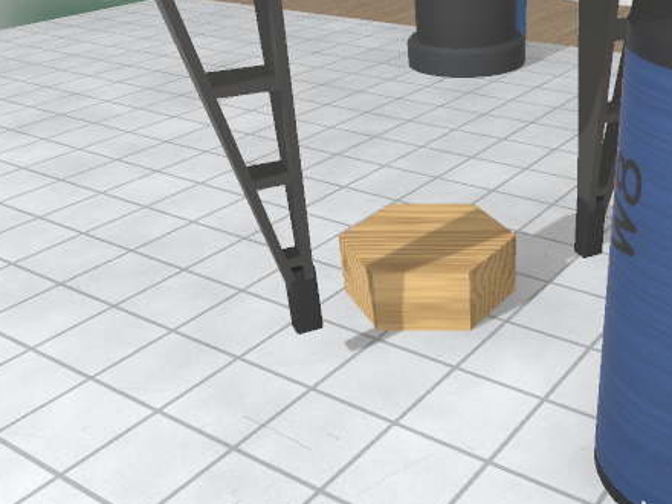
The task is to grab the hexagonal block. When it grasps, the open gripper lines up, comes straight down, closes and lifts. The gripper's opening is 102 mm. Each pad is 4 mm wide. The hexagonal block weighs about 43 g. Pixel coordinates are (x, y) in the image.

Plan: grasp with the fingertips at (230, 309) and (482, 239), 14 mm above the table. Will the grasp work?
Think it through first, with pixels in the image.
Way in: a finger hits the hexagonal block at (479, 214).
Answer: No
